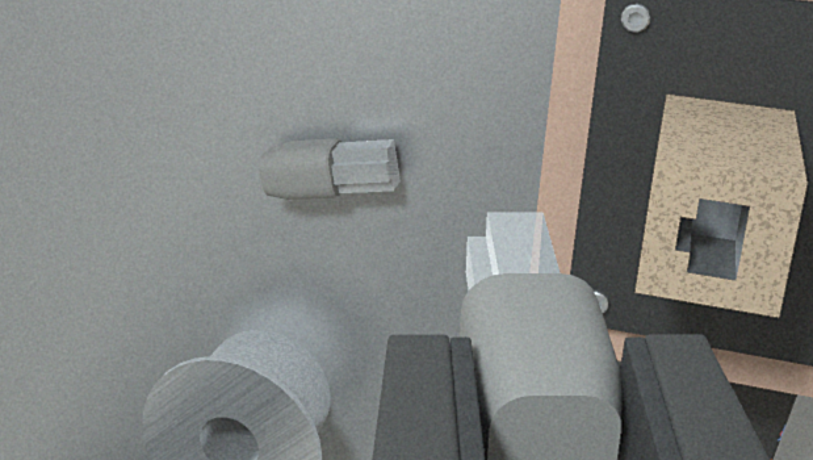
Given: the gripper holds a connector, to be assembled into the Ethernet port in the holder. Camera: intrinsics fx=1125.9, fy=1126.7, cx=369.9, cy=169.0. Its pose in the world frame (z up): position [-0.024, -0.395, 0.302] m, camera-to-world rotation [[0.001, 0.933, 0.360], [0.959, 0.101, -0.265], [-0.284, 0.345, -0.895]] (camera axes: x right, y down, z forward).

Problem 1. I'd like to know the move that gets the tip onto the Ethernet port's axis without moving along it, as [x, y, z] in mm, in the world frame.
[11.3, 24.8, 0.0]
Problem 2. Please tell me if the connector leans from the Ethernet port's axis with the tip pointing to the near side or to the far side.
near side
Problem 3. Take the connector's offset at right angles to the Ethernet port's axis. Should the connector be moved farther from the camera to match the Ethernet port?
Yes
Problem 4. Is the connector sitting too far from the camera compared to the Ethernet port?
No
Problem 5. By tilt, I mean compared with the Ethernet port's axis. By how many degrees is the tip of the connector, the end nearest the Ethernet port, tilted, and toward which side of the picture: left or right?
17° to the left
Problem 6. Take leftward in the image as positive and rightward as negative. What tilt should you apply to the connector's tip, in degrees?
-17°
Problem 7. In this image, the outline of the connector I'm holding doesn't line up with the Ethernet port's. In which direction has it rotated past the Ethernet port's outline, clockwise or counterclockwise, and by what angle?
Counterclockwise, 2°.
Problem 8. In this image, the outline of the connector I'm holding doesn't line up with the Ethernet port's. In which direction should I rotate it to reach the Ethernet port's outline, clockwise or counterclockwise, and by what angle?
Clockwise, 2°.
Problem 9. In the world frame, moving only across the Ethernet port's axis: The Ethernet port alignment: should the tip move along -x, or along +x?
+x
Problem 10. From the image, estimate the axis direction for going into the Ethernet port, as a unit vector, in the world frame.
[0.00, 0.00, -1.00]
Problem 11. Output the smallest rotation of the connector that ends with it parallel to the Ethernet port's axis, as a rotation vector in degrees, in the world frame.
[16, -6, 0]
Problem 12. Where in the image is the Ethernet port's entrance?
[717, 239]
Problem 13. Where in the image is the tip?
[512, 253]
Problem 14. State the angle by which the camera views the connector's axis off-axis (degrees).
32°
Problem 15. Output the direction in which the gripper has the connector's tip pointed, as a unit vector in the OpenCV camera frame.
[0.00, -0.45, 0.89]
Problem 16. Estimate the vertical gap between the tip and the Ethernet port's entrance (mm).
36.9 mm
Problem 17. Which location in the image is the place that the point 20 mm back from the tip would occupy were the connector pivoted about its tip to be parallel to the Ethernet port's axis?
[479, 332]
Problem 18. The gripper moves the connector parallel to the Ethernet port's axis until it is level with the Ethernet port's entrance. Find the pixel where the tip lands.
[554, 151]
